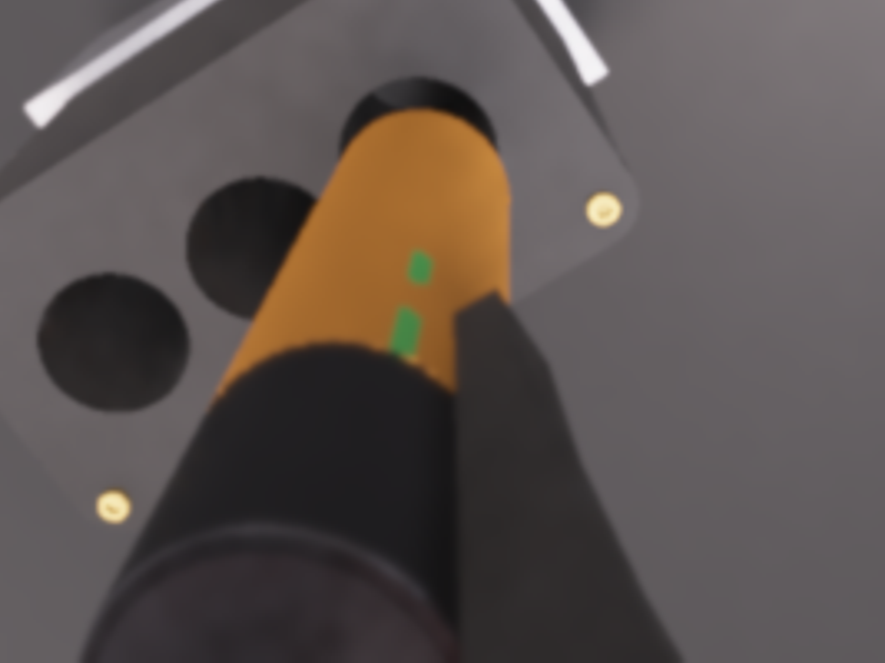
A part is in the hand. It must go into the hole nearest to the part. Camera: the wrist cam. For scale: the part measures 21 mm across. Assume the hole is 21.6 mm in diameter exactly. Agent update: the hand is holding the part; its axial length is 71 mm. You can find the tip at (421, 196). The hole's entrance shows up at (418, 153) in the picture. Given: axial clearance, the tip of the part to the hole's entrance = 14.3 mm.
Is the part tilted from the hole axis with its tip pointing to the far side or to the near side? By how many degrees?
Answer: far side, 7°
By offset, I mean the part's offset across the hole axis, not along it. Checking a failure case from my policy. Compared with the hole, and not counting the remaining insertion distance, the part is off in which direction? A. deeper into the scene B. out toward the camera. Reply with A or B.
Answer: B
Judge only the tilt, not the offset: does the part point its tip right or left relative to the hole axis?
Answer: right
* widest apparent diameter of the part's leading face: 177 px
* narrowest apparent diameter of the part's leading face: 168 px
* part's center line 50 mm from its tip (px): (350, 470)
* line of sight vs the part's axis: 21°
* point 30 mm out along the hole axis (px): (418, 281)
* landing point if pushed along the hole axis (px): (421, 144)
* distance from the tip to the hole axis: 1 mm
